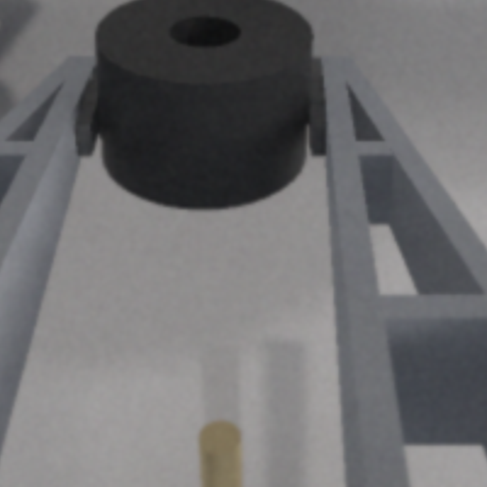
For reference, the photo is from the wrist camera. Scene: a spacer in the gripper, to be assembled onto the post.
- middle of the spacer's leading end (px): (204, 151)
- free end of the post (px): (219, 437)
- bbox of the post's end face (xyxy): [198, 420, 241, 454]
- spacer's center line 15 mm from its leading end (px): (205, 56)
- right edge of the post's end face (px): (241, 435)
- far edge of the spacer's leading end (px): (203, 100)
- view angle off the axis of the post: 42°
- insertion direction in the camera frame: [0.00, 0.88, 0.47]
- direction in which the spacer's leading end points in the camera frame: [-0.04, 0.88, 0.47]
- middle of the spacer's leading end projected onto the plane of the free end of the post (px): (216, 430)
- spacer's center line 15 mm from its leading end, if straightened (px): (200, 56)
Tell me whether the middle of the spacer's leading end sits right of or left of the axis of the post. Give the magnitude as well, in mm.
left, 0.5 mm
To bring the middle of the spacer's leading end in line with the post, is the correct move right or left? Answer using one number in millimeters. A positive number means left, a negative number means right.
-0.5
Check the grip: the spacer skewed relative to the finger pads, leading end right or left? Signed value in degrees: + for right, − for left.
-2
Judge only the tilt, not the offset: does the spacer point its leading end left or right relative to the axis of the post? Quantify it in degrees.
left, 2°
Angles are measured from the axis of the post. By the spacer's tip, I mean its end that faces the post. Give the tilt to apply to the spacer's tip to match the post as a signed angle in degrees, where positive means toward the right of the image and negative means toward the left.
+2°
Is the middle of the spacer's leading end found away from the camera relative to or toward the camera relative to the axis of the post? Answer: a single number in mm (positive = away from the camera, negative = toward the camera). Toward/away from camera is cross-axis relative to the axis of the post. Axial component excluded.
1.5
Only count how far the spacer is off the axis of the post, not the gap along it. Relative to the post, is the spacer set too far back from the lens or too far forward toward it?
Too far back from the lens, 1.5 mm.
